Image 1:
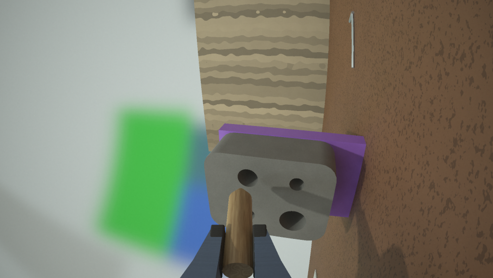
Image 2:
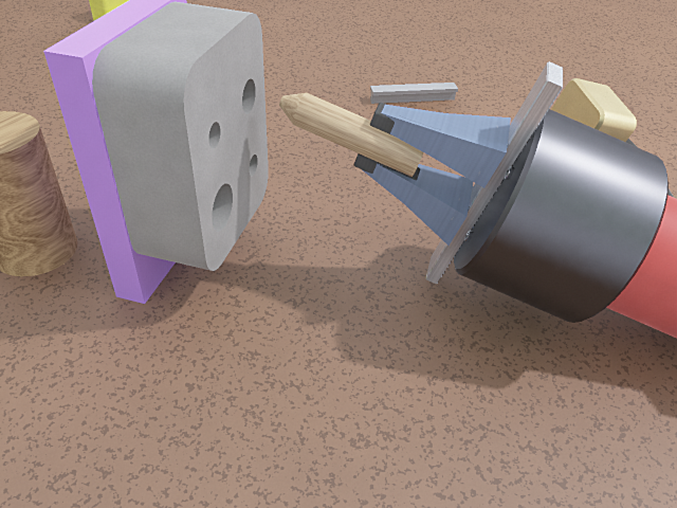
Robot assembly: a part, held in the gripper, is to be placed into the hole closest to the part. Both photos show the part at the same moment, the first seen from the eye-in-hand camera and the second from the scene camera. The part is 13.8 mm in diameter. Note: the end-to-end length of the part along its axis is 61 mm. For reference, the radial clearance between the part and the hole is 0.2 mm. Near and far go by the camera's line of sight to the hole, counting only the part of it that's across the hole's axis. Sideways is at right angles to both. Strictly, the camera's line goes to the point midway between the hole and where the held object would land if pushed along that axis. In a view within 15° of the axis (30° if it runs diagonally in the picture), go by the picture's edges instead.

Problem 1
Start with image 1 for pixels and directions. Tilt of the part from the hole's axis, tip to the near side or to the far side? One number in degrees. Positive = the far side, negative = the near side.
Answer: 6

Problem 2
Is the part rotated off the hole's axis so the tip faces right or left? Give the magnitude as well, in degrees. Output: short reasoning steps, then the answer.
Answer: Tip at (240, 190)
50 mm back along its center line: (238, 253)
If it were straight, that would be at (211, 250)
The difference has a component of 25.6 px right
At about 2.09 px/mm, that's 25.6 / 2.09 = 12.2 mm
Its tail end leans asin(12.2 / 50) = 14° that way, so its tip points left
Final answer: left, 14°
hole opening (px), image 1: (247, 178)
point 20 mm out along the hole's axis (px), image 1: (238, 196)
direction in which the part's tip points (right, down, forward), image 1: [0.00, -0.43, 0.90]
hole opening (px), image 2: (249, 96)
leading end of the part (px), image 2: (281, 100)
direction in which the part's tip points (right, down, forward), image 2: [-0.92, -0.40, 0.00]
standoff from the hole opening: 14.1 mm
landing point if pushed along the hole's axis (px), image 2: (248, 95)
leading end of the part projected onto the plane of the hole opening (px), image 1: (246, 178)

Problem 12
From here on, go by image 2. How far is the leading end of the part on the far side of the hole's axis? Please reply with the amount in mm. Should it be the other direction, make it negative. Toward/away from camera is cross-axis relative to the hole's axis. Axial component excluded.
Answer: -0.5

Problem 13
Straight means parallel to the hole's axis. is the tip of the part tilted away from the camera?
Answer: no

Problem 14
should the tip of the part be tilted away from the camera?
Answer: yes
